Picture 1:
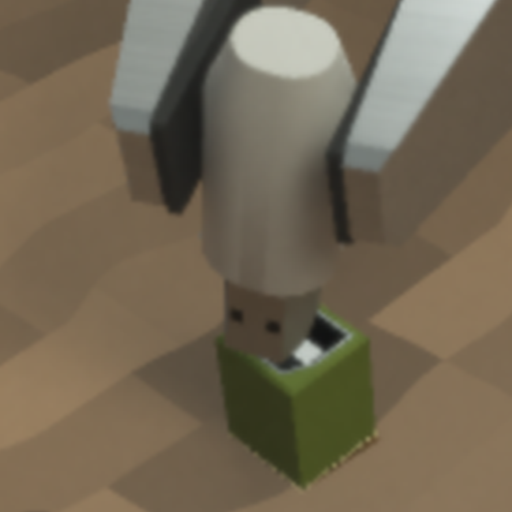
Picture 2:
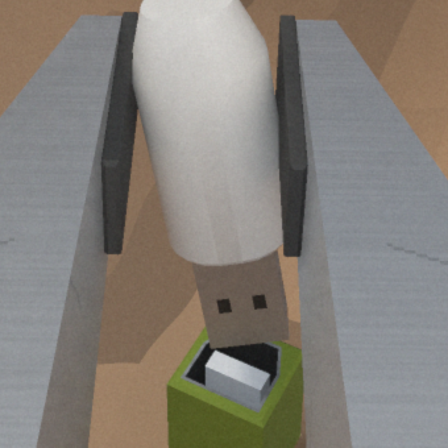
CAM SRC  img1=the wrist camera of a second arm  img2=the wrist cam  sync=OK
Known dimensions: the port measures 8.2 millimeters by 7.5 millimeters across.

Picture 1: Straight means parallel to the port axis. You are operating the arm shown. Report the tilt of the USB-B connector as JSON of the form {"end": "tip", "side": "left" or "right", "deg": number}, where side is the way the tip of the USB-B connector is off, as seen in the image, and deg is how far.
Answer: {"end": "tip", "side": "left", "deg": 6}
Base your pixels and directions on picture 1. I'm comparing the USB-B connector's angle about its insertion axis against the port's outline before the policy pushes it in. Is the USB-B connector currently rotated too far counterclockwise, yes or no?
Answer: Yes.
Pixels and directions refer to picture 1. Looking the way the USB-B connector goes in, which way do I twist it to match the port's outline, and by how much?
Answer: Clockwise, 27°
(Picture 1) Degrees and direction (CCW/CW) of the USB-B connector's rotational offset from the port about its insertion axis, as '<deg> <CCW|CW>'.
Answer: 27 CCW
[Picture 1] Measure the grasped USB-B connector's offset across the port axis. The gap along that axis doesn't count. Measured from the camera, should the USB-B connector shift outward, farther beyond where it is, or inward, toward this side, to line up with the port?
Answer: Outward
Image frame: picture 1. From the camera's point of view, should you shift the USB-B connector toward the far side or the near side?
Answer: The far side
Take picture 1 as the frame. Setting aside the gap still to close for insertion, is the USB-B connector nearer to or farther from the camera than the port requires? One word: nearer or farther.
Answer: nearer
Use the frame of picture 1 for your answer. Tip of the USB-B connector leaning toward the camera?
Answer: No
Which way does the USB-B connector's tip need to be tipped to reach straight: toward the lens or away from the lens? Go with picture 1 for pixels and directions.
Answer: Toward the lens, by 9°.
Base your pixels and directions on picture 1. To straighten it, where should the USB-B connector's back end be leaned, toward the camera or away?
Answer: It should be leaned away from the camera.
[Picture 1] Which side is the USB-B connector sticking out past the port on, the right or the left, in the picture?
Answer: left
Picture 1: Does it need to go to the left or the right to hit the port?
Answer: right
